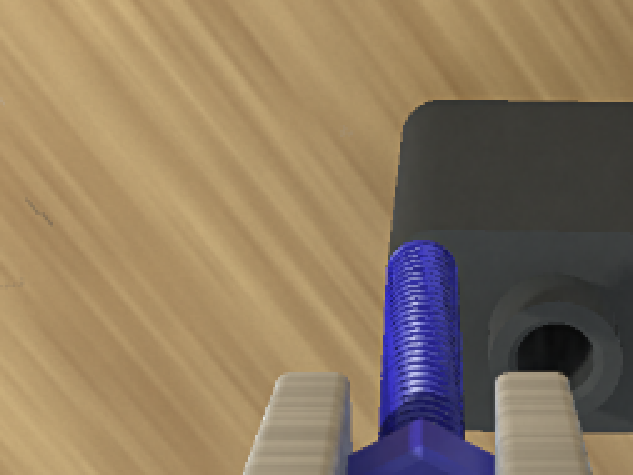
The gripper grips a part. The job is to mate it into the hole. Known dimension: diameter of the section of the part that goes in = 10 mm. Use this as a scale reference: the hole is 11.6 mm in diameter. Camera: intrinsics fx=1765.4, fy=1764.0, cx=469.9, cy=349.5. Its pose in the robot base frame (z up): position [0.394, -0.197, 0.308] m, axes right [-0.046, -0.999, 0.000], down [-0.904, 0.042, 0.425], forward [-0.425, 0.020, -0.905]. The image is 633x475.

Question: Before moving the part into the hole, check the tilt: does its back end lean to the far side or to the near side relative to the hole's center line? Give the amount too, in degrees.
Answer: Far side, 1°
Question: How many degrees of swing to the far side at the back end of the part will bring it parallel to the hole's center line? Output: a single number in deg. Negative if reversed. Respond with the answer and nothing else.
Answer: -1
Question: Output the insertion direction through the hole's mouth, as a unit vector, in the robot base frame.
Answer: [0.00, 0.00, -1.00]
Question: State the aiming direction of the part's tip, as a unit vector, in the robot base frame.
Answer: [0.02, 0.02, -1.00]
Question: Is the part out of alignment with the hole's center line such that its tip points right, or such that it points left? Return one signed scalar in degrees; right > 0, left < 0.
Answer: -1
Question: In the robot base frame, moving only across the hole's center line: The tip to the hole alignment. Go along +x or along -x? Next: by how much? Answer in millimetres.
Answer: -x, 19.0 mm
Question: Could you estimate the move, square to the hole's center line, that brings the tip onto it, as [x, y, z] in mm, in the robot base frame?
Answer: [-19.0, -18.2, 0.0]
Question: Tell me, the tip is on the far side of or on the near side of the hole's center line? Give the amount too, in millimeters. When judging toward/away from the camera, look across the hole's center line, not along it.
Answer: Near side, 18.7 mm
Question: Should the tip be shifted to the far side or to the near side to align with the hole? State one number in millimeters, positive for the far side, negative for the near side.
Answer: +18.7
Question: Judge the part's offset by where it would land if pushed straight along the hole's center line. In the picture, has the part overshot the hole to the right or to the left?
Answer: It has overshot to the left.
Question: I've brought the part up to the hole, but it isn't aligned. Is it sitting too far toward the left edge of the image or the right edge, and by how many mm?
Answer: The left edge, 18.6 mm
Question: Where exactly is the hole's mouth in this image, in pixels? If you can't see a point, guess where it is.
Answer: (556, 362)
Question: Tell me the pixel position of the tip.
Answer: (422, 271)
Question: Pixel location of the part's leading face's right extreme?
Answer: (457, 269)
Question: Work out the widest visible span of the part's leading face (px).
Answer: 70 px
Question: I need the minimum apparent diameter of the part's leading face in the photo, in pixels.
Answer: 64 px
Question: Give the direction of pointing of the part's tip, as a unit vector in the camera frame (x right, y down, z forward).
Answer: [-0.02, -0.44, 0.90]
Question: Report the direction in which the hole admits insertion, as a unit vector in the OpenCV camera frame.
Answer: [0.00, -0.43, 0.91]
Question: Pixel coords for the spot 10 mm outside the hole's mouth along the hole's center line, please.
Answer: (559, 393)
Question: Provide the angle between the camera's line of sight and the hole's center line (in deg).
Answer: 26°
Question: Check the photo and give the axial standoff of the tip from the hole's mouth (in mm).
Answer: 8.8 mm
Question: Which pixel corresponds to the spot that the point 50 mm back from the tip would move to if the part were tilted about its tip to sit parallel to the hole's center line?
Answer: (411, 443)
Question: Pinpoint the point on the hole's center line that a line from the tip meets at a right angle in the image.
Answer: (558, 389)
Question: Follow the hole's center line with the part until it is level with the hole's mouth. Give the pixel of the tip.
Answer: (423, 247)
